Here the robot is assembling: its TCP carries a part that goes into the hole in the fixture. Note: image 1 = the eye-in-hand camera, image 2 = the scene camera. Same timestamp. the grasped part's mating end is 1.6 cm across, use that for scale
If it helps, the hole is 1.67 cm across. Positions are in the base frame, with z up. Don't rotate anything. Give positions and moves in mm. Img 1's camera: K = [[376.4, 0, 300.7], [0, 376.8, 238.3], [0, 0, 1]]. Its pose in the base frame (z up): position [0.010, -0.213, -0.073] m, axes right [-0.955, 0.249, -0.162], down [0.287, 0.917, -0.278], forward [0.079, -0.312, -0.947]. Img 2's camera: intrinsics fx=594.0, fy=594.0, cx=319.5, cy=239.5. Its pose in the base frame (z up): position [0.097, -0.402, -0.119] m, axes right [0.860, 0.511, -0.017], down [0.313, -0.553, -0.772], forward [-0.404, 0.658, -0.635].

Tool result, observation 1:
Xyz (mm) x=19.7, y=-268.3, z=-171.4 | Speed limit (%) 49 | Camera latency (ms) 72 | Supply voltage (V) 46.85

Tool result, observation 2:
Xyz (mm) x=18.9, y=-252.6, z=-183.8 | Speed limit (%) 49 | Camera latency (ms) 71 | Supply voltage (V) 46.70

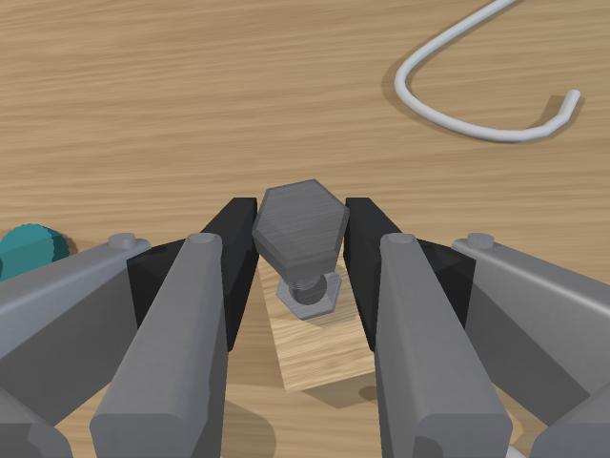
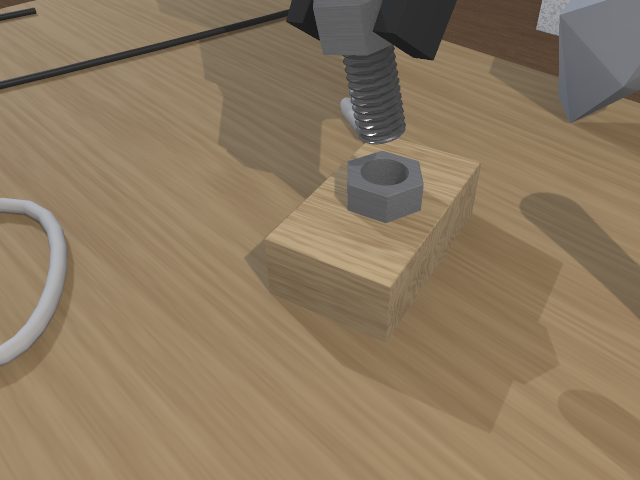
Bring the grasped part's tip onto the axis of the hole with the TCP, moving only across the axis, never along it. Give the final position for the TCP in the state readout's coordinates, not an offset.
x=19.5, y=-249.9, z=-183.8

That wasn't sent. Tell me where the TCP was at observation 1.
x=19.7, y=-268.3, z=-171.4
